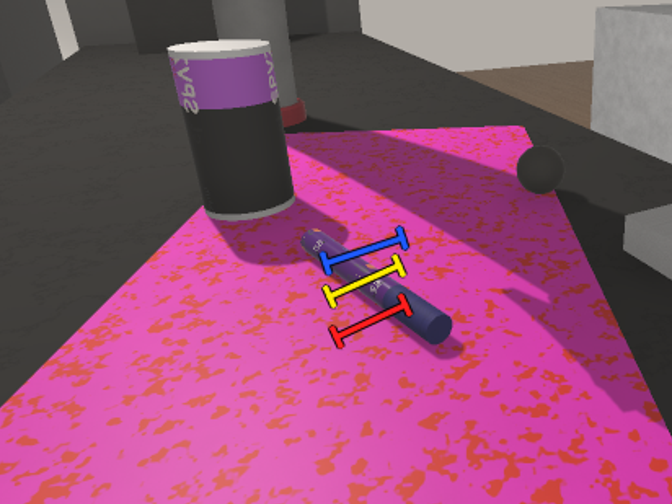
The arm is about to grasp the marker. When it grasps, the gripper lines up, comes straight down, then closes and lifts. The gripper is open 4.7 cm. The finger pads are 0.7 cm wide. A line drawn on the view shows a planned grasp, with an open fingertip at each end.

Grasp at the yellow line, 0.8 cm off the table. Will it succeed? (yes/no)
yes
